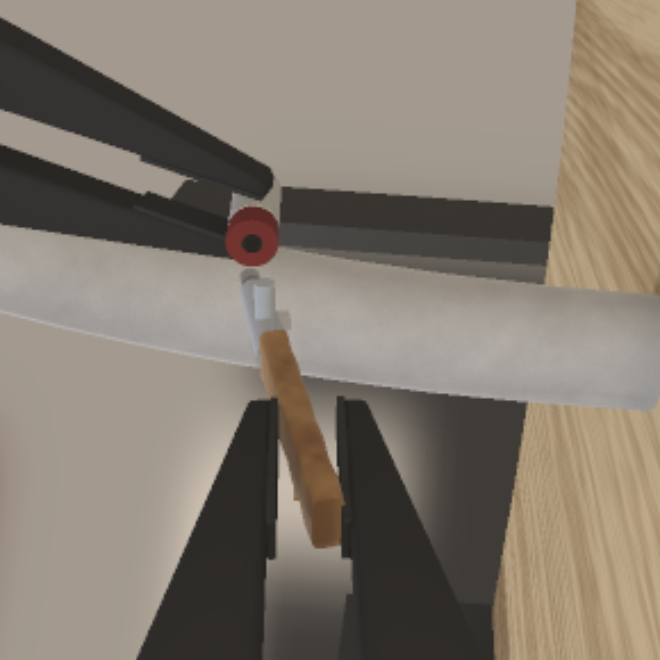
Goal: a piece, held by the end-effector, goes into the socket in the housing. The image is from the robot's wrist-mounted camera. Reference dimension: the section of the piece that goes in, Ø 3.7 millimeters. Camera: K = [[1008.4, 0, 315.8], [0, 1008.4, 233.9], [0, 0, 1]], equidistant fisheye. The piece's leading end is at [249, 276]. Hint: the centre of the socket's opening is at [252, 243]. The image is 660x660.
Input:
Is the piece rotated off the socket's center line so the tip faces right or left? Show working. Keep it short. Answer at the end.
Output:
Tip at [249, 276]
50 mm back along its center line: [305, 454]
If it were straight, that would be at [233, 459]
The difference has a component of 72.1 px right
At about 7.32 px/mm, that's 72.1 / 7.32 = 9.8 mm
Its rear end leans asin(9.8 / 50) = 11° that way, so its tip points left
Answer: left

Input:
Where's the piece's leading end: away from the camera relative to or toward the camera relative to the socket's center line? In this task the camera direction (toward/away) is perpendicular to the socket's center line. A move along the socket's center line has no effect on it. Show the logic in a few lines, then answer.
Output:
Tip at [249, 276], socket at [252, 243]
Gap along the axis ≈ 10.3 mm
Pushed straight in, it lands at [252, 248]
Its miss has a component of 5.2 px away from the camera
Scale that way ≈ 4.71 px/mm
Offset = 5.2 / 4.71 = 1.1 mm
Answer: away

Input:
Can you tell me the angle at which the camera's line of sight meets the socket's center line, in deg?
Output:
28°

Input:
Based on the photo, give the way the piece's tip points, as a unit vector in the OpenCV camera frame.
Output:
[-0.21, -0.45, 0.87]

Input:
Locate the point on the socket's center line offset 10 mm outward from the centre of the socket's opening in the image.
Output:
[249, 270]

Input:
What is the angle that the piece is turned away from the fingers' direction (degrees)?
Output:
11°
